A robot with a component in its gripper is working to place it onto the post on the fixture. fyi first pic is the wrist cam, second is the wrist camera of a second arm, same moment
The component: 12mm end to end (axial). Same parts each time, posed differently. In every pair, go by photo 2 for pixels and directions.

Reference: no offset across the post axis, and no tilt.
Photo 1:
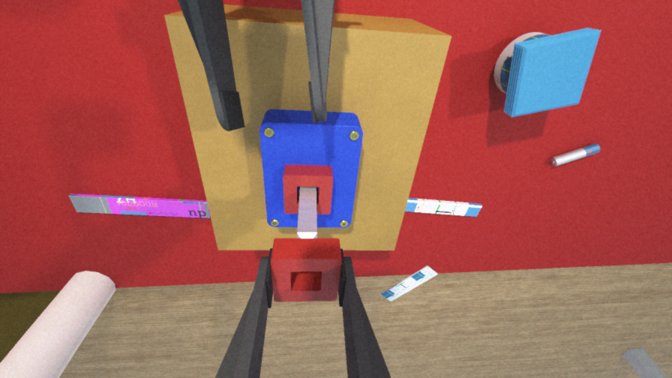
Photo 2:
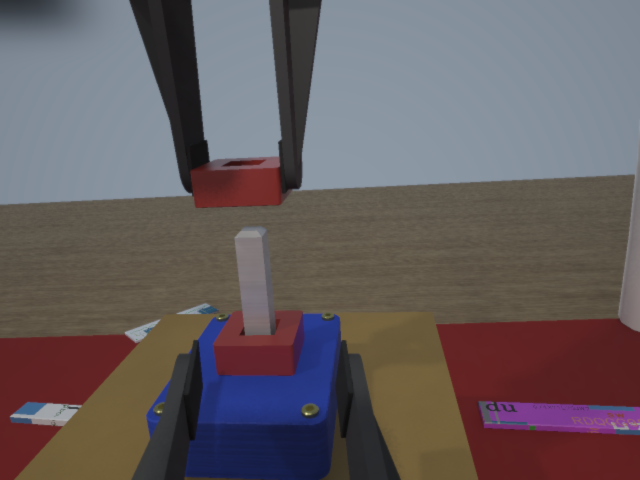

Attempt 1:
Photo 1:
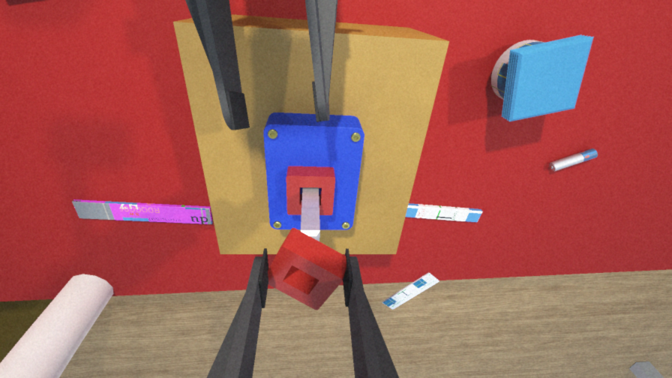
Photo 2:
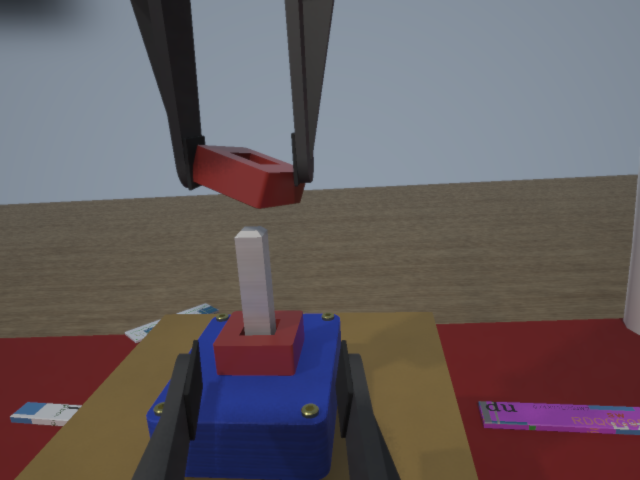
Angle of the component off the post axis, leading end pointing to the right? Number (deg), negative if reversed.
-19

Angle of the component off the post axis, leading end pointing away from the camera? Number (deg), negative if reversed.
+3

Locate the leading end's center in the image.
[247, 192]

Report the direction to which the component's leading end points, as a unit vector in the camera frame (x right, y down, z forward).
[-0.28, 0.92, 0.28]

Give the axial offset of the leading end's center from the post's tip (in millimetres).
13.6 mm

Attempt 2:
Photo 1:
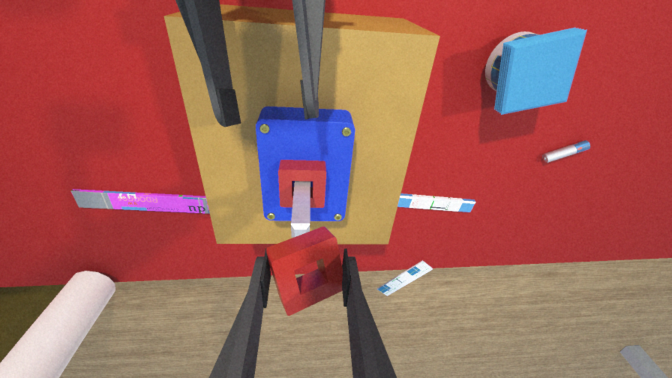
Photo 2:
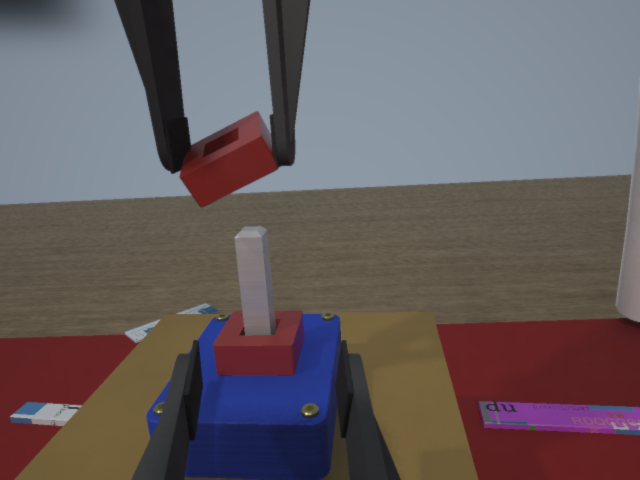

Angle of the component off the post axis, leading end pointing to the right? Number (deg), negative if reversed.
+24

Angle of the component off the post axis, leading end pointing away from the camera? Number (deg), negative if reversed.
+13

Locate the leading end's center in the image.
[239, 172]

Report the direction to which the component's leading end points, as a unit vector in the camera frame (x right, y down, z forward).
[0.42, 0.75, 0.51]

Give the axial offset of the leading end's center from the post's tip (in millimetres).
21.1 mm

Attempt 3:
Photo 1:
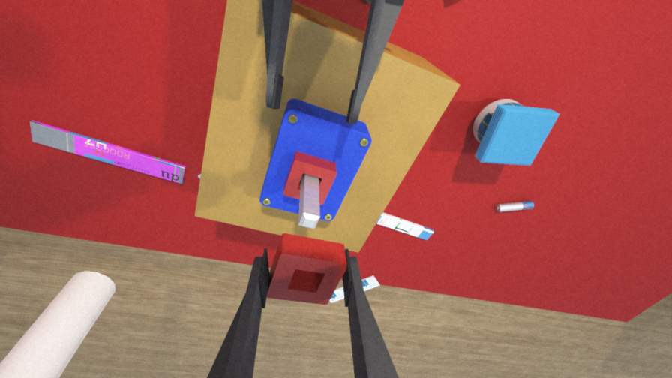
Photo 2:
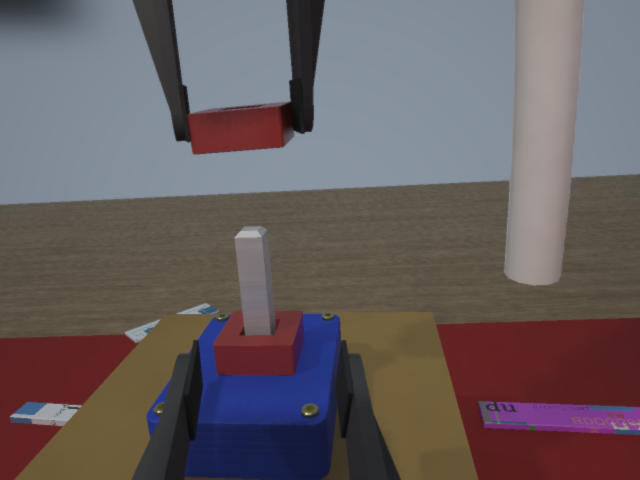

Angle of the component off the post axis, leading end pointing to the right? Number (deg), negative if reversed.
+2

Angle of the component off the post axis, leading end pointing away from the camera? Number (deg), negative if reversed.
+1

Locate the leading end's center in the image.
[247, 145]

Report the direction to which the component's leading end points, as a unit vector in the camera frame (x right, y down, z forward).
[0.09, 0.95, 0.31]

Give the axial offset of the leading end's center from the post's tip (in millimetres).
30.7 mm
